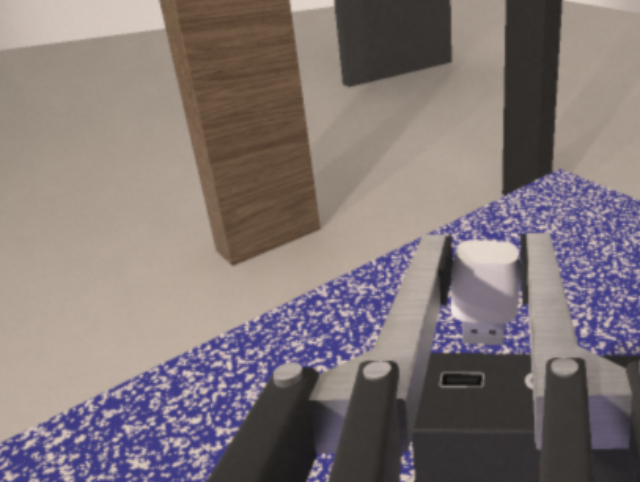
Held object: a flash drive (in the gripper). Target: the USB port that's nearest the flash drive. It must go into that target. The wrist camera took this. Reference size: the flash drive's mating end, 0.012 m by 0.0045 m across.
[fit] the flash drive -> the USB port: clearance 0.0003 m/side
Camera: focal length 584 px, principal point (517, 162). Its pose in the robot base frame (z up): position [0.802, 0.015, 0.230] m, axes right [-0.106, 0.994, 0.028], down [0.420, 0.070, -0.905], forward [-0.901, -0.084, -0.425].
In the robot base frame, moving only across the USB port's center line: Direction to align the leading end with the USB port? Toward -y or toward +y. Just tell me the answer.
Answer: -y
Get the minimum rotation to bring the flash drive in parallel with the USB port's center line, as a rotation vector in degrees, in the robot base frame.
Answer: [3, -8, 0]
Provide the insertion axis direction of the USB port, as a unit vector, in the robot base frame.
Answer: [0.00, 0.00, -1.00]
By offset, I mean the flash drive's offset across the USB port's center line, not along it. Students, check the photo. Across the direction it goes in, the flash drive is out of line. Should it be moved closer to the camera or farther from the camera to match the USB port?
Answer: Farther
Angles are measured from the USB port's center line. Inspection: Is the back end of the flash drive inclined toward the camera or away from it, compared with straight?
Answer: The back end is inclined 8.3° toward the camera.
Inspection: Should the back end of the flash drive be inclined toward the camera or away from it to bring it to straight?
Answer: The back end should be inclined 8.3° away from the camera.
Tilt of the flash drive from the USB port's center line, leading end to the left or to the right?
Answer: Left
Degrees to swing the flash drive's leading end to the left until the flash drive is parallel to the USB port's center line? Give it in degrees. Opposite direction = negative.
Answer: -1.8
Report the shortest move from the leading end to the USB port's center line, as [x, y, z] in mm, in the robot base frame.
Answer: [-1.4, -6.7, 0.0]
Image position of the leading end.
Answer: (482, 338)
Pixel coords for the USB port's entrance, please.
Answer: (462, 379)
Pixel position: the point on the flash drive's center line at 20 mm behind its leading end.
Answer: (485, 290)
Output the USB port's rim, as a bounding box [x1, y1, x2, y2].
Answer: [440, 373, 482, 386]
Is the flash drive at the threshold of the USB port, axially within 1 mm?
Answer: No
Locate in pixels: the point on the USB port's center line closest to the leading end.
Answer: (461, 333)
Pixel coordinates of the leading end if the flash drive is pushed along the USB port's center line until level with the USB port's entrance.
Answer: (482, 385)
